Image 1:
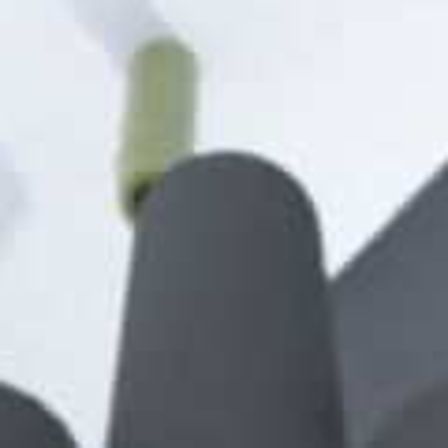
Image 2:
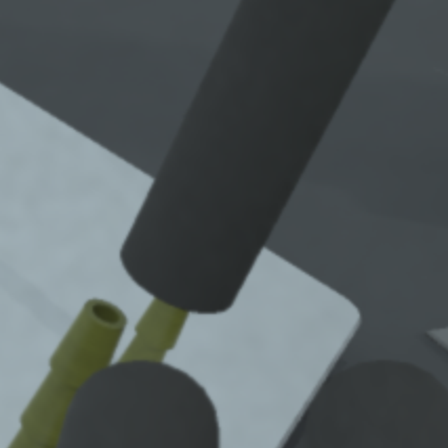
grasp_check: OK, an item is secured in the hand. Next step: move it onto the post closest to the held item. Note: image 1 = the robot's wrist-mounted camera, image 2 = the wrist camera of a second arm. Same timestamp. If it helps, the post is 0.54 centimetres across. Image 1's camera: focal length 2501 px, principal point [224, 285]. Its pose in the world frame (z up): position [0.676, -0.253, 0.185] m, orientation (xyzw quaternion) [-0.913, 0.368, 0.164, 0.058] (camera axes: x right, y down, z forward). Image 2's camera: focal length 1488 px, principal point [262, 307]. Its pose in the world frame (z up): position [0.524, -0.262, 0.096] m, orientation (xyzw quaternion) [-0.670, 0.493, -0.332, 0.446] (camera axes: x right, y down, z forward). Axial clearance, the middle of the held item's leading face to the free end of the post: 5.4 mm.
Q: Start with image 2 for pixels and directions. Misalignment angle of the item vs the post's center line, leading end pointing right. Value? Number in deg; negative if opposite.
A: 1.4
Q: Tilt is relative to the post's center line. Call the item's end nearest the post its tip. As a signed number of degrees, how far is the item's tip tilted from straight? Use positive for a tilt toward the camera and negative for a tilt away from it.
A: +1.8°
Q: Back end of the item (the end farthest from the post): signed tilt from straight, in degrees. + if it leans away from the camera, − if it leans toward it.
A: 1.8°
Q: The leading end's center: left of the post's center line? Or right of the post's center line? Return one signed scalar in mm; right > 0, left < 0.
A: 4.1
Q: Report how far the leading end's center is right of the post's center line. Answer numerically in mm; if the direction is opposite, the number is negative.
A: 4.1
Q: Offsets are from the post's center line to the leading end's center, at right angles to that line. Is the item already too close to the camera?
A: No
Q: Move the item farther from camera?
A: No
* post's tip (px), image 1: [152, 202]
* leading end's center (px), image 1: [227, 240]
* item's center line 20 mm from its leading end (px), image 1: [226, 354]
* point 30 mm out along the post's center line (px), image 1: [135, 394]
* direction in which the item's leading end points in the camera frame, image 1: [0.00, -0.31, 0.95]
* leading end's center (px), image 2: [176, 278]
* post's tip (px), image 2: [105, 313]
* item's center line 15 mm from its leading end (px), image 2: [247, 138]
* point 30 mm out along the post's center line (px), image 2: [253, 31]
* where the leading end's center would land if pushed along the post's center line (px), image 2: [151, 324]
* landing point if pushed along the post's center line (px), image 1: [227, 210]
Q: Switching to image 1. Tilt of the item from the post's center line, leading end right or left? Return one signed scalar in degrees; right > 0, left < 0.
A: 0.3
